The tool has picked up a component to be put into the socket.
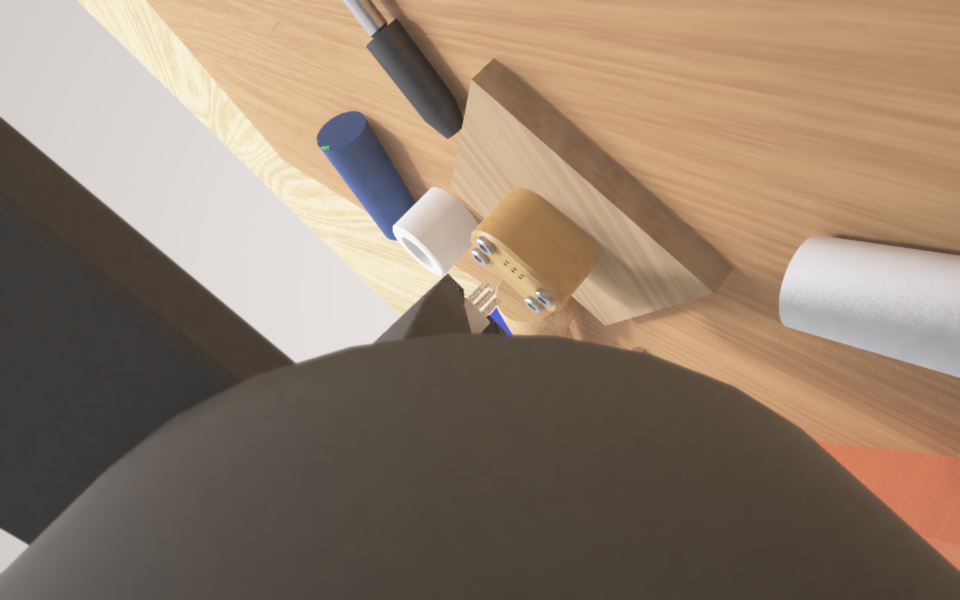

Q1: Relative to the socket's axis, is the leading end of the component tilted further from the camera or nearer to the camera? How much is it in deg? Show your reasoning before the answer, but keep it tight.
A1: If it were straight, the component would be seen about 76° from end-on
It's seen about 73° from end-on
Its tail end leans 76 - 73 = 3° nearer to the camera, so its leading end points further from the camera
So: 3° further
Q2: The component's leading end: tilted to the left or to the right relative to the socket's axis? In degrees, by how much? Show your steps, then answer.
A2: Leading end at x=492, y=291
10 mm back along its center line: x=464, y=319
If it were straight, that would be at x=465, y=320
The difference has a component of 1.6 px to the left
At about 4.1 px/mm, that's 1.6 / 4.1 = 0.4 mm
Its tail end leans asin(0.4 / 10) = 2° that way, so its leading end points to the right
So: 2° right
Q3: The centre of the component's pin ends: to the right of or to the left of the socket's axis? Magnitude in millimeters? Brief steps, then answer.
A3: Leading end at x=492, y=291, socket at x=514, y=270
Gap along the axis ≈ 7.9 mm
Pushed straight in, it lands at x=512, y=268
Its miss has a component of 2.7 px to the left
Scale that way ≈ 3.95 px/mm
Offset = 2.7 / 3.95 = 0.7 mm
So: 0.7 mm left
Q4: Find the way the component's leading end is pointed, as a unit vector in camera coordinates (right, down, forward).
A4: [0.67, -0.69, 0.27]
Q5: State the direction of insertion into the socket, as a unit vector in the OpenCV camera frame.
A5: [0.65, -0.73, 0.23]
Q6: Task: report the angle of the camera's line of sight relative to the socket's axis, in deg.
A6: 72
